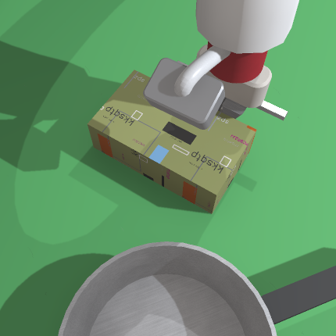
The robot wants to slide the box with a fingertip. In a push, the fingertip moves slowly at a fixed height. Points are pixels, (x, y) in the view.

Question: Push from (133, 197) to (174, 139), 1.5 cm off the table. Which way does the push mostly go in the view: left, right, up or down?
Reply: up

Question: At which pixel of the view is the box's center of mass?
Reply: (171, 138)

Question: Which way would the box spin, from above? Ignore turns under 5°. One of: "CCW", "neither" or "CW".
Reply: neither
